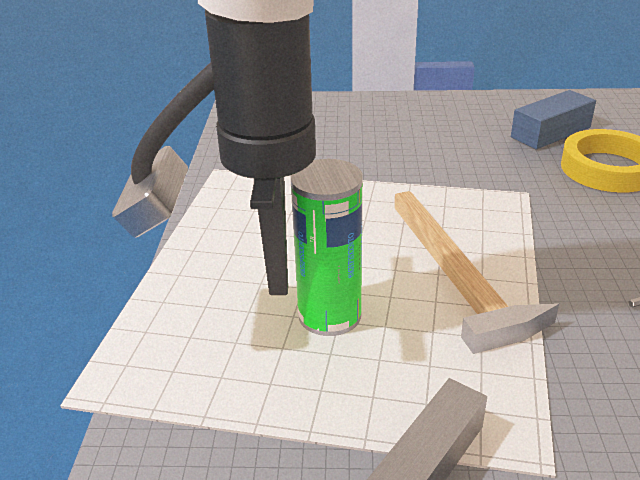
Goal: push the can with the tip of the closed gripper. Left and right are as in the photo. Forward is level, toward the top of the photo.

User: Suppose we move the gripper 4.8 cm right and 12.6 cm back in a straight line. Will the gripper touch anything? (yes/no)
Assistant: no
